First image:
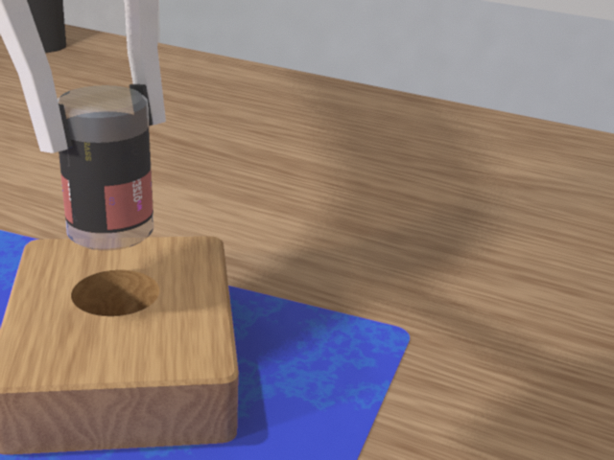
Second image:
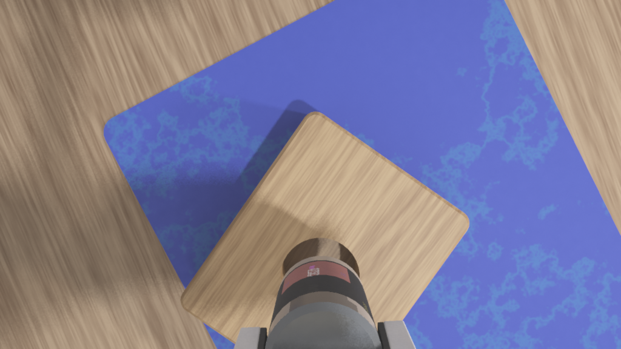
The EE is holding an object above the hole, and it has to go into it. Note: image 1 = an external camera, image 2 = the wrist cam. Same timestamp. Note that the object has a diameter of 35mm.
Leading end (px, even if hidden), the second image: x=321, y=296
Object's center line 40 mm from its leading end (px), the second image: x=322, y=337
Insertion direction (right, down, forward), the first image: [-0.05, 0.88, 0.47]
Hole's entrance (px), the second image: x=320, y=277
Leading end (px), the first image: x=111, y=233

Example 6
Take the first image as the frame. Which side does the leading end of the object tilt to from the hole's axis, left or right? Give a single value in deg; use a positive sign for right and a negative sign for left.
0.8

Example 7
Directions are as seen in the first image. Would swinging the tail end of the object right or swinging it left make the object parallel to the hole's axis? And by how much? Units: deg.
Right, 0.8°
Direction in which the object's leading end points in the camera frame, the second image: [0.01, -0.08, 1.00]
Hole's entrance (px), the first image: x=115, y=292
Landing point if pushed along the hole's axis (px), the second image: x=320, y=278
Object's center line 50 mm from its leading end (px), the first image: x=102, y=117
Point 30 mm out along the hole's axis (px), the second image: x=321, y=296
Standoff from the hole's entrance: 28.6 mm
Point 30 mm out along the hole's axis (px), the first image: x=112, y=230
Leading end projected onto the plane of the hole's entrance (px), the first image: x=114, y=291
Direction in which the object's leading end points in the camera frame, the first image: [-0.03, 0.89, 0.45]

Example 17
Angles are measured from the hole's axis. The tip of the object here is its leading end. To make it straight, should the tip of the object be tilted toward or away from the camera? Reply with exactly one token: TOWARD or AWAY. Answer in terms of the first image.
AWAY
